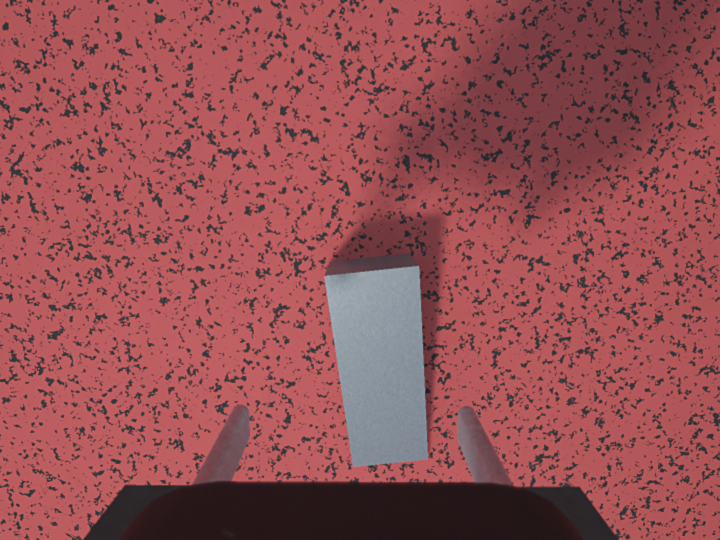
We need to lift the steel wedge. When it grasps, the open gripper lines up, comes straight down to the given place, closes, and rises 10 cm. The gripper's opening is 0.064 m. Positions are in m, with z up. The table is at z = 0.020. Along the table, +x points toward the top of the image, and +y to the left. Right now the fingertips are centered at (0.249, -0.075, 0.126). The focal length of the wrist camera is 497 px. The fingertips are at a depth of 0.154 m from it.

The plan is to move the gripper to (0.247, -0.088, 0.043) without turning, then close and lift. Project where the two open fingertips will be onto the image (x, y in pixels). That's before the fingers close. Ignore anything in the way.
(315, 344) and (449, 345)

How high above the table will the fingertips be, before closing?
0.023 m

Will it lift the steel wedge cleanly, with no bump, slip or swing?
Yes.

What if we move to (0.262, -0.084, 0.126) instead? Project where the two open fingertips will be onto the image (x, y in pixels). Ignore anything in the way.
(279, 383) and (488, 384)

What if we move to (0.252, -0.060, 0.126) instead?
(202, 415) and (409, 416)
